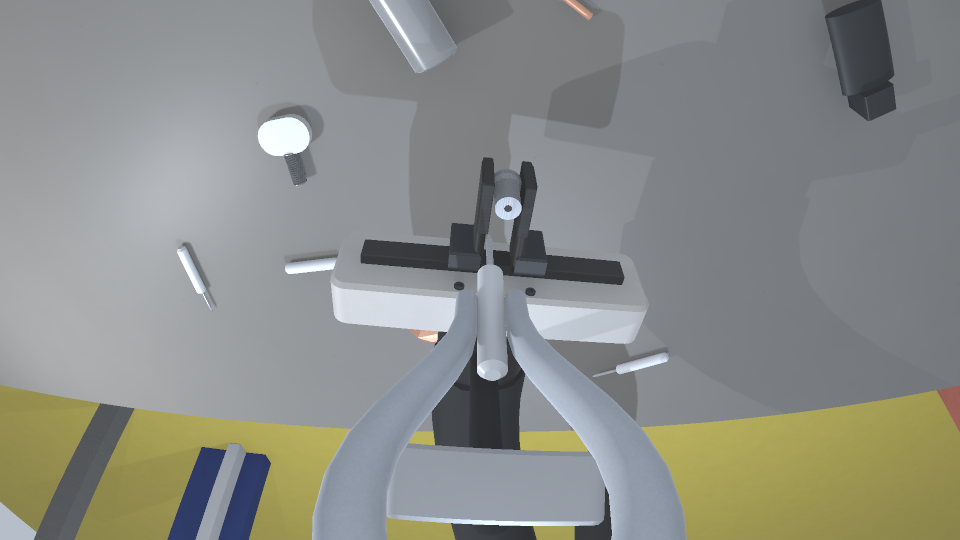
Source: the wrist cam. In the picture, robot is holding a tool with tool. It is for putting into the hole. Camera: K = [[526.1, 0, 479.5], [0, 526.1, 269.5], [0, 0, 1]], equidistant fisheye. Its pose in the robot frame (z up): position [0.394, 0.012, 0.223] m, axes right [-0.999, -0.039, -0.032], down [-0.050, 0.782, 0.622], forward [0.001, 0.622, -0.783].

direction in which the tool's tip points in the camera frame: [0.00, -0.61, 0.79]

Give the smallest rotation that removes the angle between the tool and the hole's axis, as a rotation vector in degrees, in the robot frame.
[-1, 0, 0]
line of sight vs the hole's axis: 32 degrees
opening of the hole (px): (508, 208)
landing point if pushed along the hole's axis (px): (488, 201)

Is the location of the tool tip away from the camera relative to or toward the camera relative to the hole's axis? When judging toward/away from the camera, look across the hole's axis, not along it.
toward

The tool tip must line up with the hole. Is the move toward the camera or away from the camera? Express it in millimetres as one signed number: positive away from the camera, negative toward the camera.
+3.9

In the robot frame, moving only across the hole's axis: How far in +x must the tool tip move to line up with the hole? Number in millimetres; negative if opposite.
-8.6
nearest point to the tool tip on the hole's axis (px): (511, 242)

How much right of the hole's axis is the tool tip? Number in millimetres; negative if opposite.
-8.2

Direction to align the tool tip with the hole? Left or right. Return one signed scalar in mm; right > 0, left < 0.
+8.2
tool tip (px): (489, 234)
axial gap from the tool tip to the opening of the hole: 24.4 mm
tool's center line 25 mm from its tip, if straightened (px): (490, 276)
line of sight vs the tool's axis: 34 degrees
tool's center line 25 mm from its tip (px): (490, 275)

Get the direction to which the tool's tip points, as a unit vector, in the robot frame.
[0.03, 0.02, -1.00]
